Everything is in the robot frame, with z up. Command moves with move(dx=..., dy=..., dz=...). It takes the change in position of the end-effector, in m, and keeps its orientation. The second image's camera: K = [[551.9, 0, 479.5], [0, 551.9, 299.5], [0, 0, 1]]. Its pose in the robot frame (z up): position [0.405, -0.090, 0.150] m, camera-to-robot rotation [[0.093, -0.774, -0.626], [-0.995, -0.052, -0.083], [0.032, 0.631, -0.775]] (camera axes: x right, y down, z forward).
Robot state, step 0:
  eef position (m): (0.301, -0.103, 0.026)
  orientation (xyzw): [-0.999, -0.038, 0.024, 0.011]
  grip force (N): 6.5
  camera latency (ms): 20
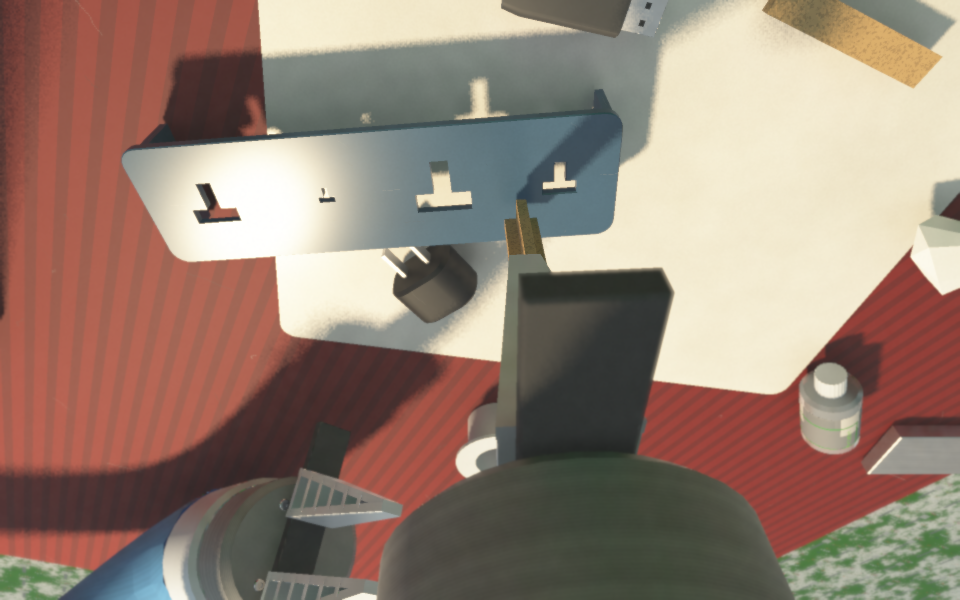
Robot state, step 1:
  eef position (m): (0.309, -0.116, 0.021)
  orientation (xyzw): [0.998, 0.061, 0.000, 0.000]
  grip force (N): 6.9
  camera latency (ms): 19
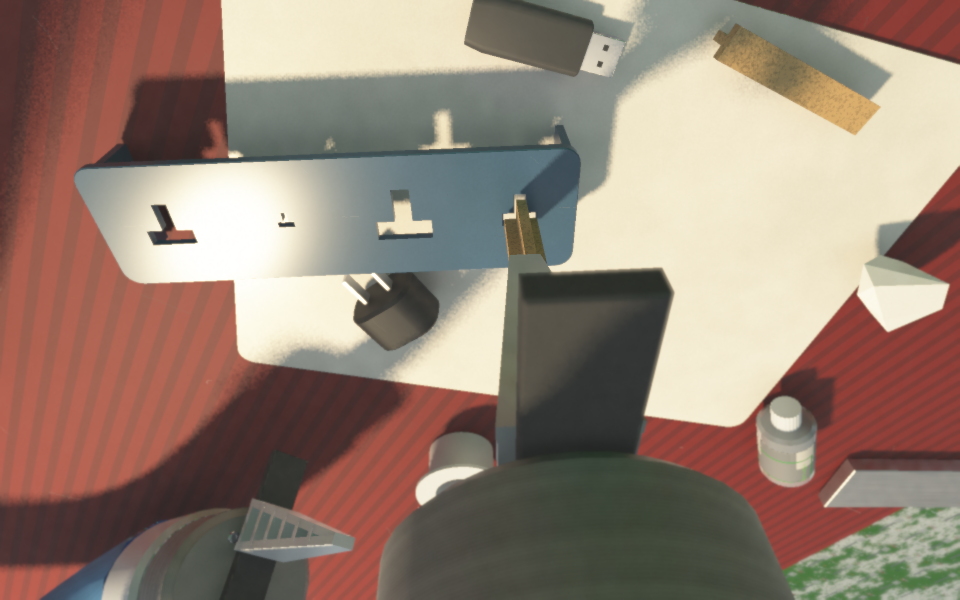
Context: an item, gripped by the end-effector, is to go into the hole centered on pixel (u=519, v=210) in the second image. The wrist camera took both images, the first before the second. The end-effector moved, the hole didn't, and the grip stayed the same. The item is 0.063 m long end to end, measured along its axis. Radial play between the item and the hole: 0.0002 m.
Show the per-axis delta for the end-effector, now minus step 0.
(0.008, -0.013, -0.005)
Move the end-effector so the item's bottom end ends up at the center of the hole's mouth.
move(dx=0.000, dy=0.000, dz=-0.003)
